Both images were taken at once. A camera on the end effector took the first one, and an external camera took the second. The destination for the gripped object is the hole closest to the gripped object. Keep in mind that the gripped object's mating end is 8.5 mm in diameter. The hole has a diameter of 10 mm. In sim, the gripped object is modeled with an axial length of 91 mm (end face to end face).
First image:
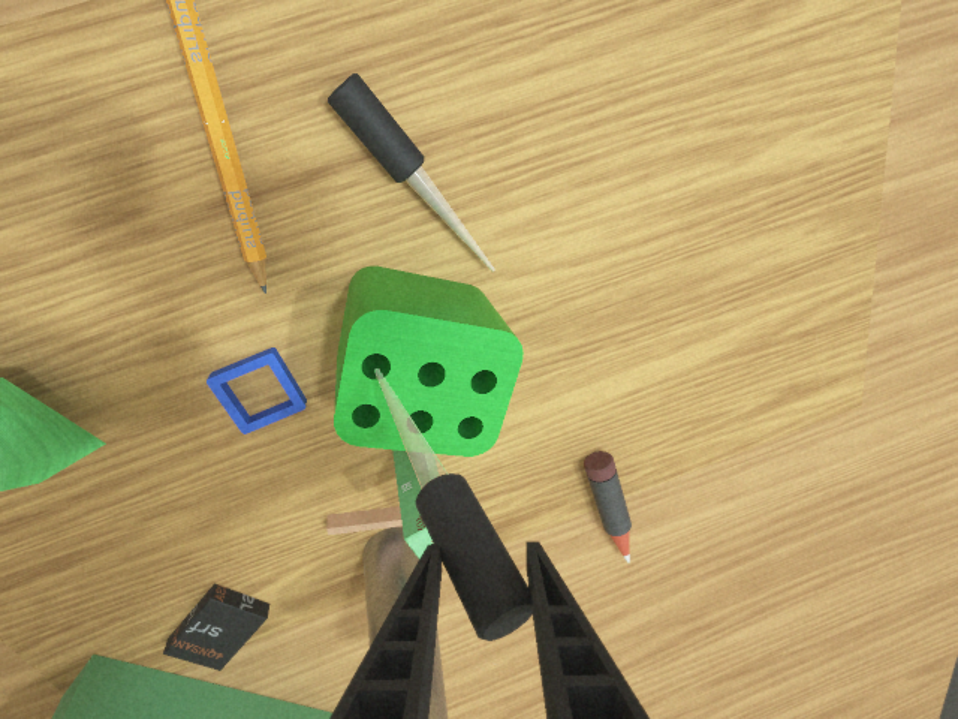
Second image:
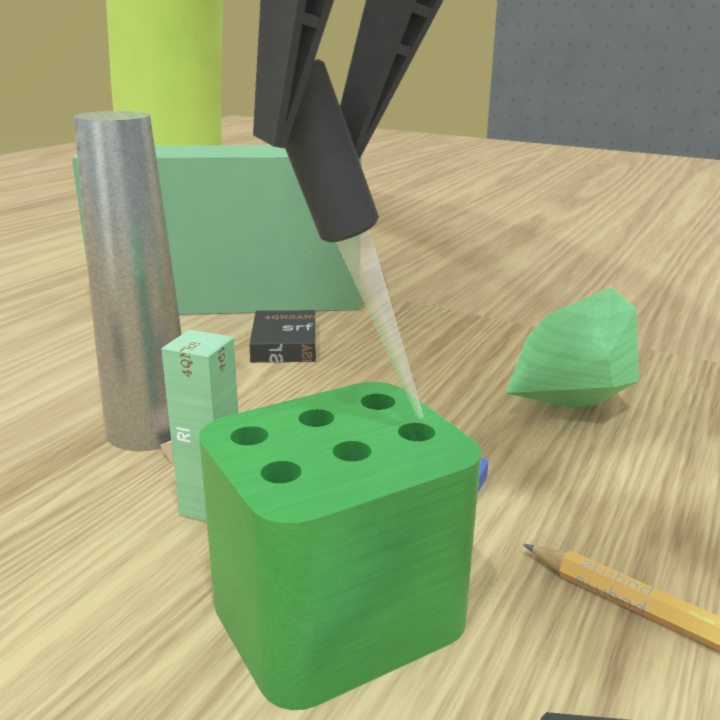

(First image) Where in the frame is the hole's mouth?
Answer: [376, 366]
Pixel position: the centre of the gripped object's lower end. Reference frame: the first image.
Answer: [376, 370]
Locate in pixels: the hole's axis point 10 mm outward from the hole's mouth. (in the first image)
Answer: [377, 380]
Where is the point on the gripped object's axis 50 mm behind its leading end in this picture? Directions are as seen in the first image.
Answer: [435, 482]
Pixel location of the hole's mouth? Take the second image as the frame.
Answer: [416, 431]
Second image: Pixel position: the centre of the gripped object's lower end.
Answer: [420, 416]
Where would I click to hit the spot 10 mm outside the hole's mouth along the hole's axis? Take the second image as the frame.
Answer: [418, 398]
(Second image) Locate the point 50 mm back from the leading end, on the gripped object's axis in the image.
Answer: [355, 242]
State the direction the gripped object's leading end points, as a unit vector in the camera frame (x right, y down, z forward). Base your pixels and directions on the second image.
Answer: [0.34, 0.85, 0.40]
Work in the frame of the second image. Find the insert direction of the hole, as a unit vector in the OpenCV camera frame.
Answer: [-0.01, 0.91, 0.42]
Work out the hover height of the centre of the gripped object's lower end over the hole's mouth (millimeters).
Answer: 5 mm
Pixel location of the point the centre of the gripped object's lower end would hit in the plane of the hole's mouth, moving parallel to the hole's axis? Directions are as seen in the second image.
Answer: [419, 433]
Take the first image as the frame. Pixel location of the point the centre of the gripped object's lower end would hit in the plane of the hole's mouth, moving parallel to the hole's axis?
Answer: [375, 364]
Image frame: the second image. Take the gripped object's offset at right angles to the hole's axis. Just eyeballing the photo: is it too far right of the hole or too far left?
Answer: It's too far right.
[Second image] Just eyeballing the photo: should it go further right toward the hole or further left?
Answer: It should go further left.
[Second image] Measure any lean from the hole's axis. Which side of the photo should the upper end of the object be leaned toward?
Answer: The right.
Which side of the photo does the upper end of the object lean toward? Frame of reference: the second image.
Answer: The left.
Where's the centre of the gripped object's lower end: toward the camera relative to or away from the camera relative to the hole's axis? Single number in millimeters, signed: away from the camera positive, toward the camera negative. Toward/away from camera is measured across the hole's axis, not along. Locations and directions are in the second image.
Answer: -1
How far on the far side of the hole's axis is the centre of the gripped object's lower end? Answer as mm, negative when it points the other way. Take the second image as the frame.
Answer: -1
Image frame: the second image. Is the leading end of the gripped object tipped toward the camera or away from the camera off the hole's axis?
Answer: Away
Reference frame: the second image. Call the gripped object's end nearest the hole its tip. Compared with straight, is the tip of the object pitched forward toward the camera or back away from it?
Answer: The tip is pitched back away from the camera.
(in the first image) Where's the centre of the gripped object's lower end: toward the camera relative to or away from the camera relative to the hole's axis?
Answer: Toward
